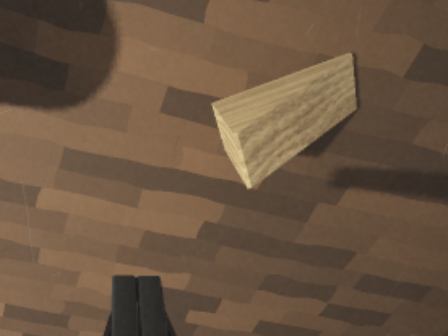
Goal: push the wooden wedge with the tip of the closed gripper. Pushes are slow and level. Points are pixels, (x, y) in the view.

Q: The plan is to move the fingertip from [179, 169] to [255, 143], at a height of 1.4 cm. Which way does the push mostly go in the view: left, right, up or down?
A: right

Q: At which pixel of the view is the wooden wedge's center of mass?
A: [273, 121]

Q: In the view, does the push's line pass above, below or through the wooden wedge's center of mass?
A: Below it

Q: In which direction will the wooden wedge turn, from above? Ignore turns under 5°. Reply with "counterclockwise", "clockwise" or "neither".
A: counterclockwise
